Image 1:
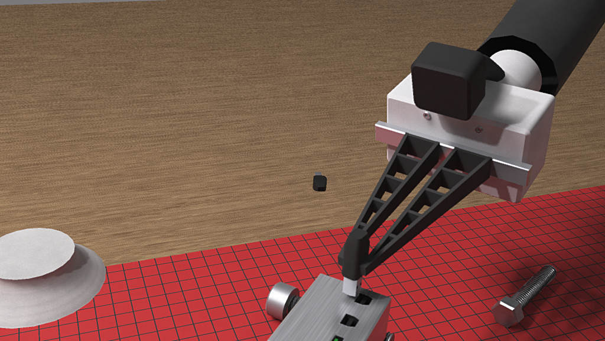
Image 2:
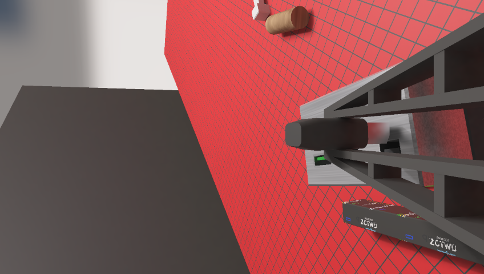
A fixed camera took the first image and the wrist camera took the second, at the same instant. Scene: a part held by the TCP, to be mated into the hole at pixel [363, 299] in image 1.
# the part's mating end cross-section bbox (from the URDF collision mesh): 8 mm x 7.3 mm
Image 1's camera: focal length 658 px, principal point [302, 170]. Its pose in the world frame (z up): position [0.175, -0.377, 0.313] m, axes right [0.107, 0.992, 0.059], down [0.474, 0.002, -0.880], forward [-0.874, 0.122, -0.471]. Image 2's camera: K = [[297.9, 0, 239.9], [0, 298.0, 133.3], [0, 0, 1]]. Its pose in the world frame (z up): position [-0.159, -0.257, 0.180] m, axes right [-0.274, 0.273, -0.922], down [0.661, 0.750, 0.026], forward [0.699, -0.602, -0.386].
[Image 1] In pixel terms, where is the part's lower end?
[352, 291]
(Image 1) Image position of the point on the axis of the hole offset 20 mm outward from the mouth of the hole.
[367, 269]
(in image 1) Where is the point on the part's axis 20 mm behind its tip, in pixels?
[355, 260]
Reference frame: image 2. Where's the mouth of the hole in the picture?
[390, 151]
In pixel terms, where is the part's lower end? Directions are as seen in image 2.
[380, 133]
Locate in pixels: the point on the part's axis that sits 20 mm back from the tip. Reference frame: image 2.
[335, 133]
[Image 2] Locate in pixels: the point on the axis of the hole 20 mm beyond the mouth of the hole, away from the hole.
[346, 154]
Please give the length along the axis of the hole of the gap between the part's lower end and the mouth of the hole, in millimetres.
3
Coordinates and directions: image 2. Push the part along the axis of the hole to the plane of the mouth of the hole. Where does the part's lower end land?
[386, 132]
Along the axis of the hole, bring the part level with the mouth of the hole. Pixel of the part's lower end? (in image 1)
[351, 295]
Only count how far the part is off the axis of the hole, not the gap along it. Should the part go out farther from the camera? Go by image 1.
No
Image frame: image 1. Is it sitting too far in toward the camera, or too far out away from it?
Too far out away from it
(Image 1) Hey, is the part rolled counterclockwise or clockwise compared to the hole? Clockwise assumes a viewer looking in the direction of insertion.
clockwise
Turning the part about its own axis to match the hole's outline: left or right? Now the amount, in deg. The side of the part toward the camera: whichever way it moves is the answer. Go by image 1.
9° right
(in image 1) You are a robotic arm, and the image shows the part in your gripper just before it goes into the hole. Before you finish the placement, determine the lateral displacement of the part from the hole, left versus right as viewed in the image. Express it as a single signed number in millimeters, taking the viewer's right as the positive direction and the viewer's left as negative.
-7 mm
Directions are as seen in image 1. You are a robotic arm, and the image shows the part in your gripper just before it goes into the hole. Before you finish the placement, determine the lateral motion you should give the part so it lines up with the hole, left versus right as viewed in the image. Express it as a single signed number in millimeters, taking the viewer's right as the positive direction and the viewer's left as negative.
+7 mm
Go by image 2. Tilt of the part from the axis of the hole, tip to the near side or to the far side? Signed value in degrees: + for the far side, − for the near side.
0
